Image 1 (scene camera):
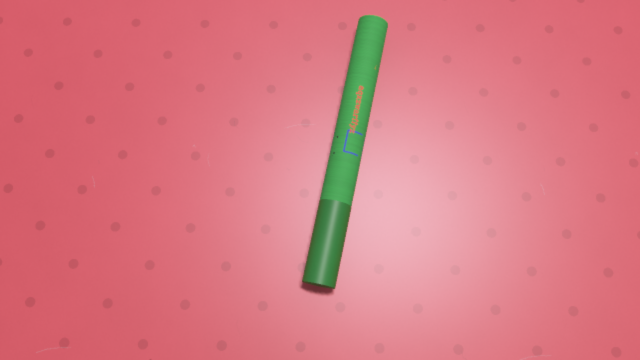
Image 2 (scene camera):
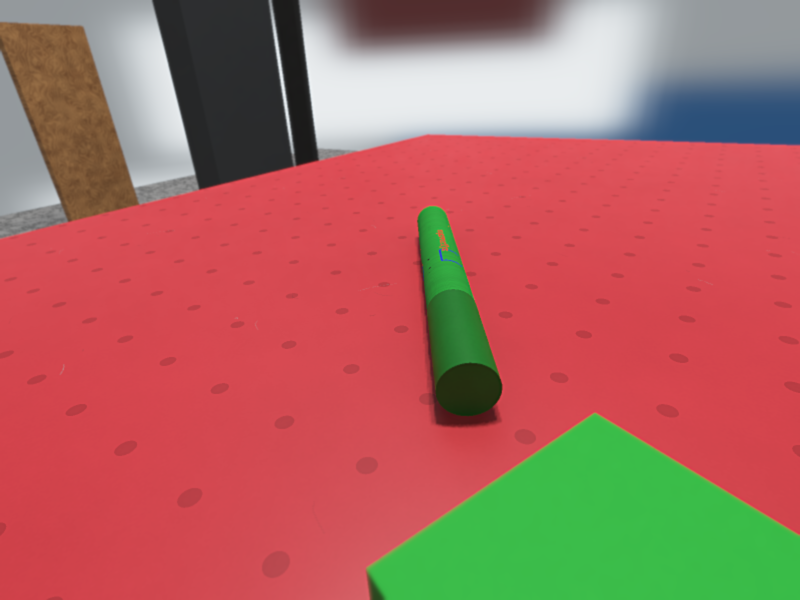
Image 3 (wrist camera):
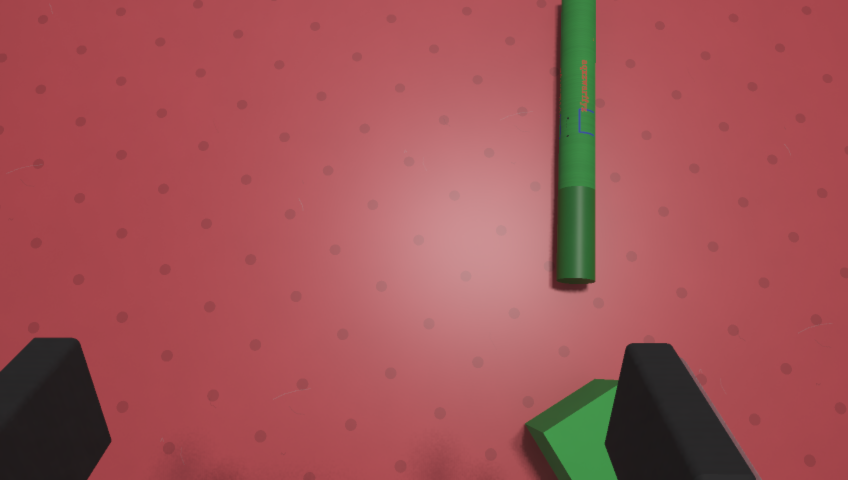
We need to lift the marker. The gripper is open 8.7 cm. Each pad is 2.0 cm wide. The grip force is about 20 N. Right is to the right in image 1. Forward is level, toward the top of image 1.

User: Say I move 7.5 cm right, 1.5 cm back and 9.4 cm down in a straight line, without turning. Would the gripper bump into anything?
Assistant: No.
